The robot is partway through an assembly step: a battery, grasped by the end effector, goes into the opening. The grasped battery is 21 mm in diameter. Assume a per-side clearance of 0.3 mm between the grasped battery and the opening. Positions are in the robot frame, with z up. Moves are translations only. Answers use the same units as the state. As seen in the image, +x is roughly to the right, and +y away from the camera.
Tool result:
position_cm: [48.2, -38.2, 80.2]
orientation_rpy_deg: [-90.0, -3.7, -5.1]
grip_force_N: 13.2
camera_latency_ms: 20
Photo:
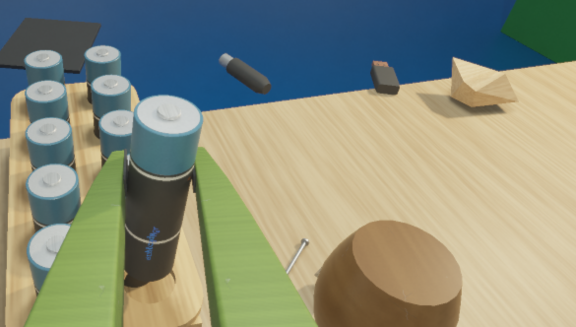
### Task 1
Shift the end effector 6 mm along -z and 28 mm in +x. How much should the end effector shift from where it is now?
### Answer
[2.8, 0.0, -0.6]
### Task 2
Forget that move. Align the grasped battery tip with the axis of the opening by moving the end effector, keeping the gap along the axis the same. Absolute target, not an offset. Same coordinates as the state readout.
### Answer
[48.3, -38.2, 80.2]
